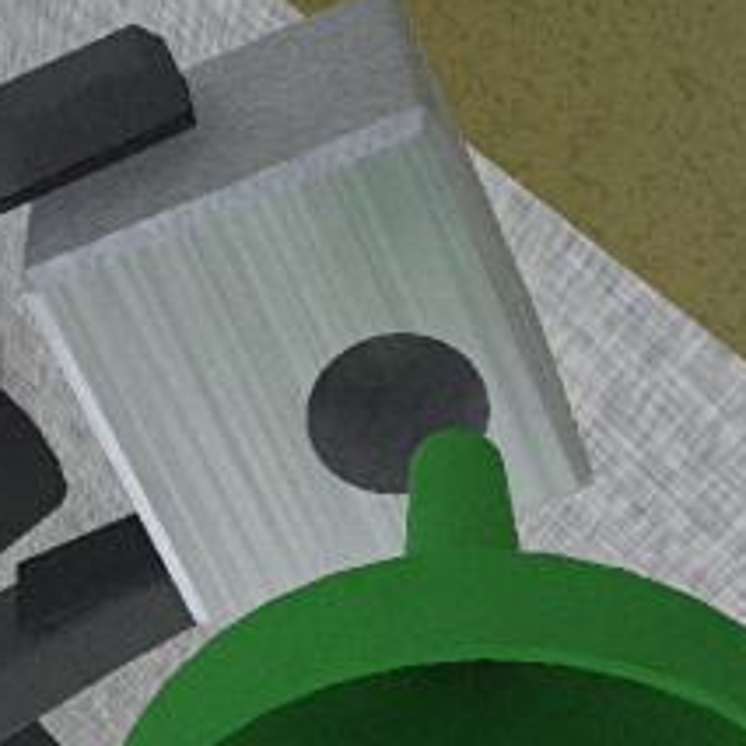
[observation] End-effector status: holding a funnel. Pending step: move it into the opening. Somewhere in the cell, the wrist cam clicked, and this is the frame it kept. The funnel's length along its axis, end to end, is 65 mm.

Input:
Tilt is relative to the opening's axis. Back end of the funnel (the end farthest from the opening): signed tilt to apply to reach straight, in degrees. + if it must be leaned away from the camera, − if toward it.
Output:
5°

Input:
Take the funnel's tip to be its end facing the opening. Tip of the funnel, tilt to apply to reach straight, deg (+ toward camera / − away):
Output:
5°

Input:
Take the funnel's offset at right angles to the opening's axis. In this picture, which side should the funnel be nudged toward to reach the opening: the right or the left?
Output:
It should be nudged toward the left.

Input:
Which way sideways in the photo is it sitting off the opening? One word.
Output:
right

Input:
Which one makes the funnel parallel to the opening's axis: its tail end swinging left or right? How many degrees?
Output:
5° right

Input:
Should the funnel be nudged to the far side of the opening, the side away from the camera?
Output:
Yes

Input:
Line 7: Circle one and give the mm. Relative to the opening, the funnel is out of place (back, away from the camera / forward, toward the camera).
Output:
Forward, toward the camera, 0.9 mm
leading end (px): (457, 471)
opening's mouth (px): (397, 415)
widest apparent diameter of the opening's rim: 185 px
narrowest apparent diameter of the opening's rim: 160 px
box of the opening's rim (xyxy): [305, 333, 490, 494]
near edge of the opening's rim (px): (379, 335)
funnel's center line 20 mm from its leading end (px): (465, 596)
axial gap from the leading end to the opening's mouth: 12.6 mm
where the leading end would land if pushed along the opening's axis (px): (438, 396)
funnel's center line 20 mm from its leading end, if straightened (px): (491, 611)
